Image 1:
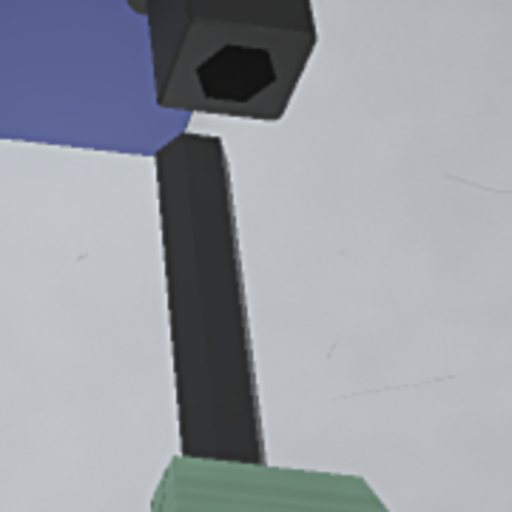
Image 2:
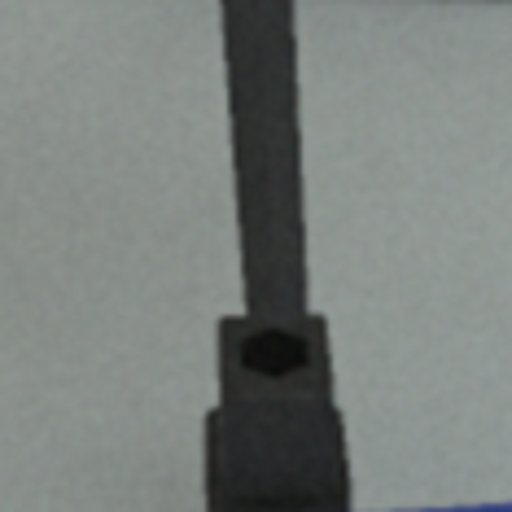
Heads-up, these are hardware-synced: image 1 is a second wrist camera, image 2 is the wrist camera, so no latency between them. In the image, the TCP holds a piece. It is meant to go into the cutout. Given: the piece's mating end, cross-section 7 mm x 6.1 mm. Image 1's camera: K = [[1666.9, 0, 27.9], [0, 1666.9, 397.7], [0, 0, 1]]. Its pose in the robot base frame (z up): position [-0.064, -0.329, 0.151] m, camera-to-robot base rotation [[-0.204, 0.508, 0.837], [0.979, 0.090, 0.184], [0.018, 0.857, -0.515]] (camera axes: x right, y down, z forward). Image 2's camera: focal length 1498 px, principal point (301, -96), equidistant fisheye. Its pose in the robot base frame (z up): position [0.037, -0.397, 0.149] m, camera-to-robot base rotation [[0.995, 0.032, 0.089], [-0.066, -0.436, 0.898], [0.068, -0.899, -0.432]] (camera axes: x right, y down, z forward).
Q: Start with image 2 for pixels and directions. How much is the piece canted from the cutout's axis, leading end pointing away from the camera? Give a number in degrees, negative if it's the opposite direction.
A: +1
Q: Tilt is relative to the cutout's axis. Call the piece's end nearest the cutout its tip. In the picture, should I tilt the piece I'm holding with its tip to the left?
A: Yes
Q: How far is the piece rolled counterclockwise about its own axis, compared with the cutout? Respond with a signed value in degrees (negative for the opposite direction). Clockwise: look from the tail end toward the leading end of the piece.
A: -1
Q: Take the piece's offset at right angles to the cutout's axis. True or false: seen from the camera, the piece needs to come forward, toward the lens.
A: False
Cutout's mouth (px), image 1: (236, 74)
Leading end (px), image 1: (191, 158)
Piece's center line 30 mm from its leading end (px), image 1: (220, 424)
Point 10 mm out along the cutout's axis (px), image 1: (247, 151)
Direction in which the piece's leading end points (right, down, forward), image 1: [-0.02, -0.79, 0.61]
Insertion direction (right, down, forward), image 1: [-0.03, -0.82, 0.57]
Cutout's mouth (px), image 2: (274, 352)
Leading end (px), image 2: (276, 302)
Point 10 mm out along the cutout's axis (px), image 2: (272, 279)
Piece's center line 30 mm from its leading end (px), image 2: (259, 37)
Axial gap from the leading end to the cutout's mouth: 11.7 mm
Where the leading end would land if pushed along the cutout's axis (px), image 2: (277, 389)
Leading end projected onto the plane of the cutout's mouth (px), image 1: (180, 67)
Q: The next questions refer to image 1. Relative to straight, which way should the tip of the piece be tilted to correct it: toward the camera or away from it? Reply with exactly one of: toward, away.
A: toward
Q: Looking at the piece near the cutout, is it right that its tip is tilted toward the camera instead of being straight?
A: No
